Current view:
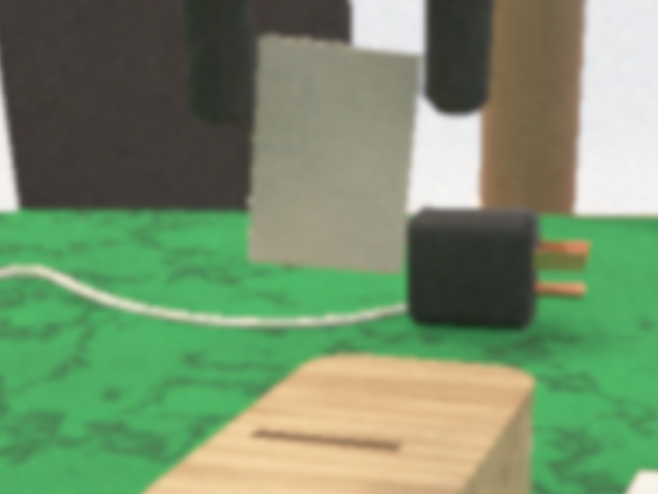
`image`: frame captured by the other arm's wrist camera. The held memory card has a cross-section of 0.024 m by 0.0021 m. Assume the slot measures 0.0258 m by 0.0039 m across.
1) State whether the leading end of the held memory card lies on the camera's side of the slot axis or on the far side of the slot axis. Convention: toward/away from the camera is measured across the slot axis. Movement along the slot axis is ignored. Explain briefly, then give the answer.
Bottom at [325, 267], slot at [325, 440]
Gap along the axis ≈ 27.5 mm
Pushed straight in, it lands at [331, 434]
Its miss has a component of 5.2 px away from the camera
Scale that way ≈ 2.09 px/mm
Offset = 5.2 / 2.09 = 2.5 mm
So: Far side
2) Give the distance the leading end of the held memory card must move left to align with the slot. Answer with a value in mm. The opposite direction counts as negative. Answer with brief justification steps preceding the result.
Bottom at [325, 267], slot at [325, 440]
Gap along the axis ≈ 27.5 mm
Pushed straight in, it lands at [331, 434]
Its miss has a component of 5.4 px right
Scale that way ≈ 6.08 px/mm
Offset = 5.4 / 6.08 = 0.9 mm
So: 0.9
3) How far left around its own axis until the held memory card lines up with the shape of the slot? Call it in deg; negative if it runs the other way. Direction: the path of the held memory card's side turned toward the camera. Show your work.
Across its bottom, its midline runs from [247, 260] to [401, 274]
Matched to the slot, that would run from [253, 258] to [398, 276]
So it's rolled about 24° right
So: 24
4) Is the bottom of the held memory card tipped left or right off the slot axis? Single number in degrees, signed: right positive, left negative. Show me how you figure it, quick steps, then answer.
Bottom at [325, 267]
30 mm back along its center line: [340, 59]
If it were straight, that would be at [317, 58]
The difference has a component of 23.3 px right
At about 6.83 px/mm, that's 23.3 / 6.83 = 3.4 mm
Its top leans asin(3.4 / 30) = 7° that way, so its bottom points left
So: -7
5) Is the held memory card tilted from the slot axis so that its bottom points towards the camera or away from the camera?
Towards
